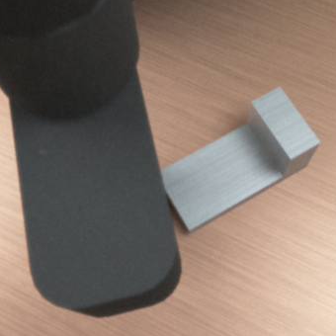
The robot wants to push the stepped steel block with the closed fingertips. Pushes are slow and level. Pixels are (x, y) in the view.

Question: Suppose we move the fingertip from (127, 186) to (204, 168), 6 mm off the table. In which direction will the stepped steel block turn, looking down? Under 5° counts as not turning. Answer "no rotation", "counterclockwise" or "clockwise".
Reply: no rotation
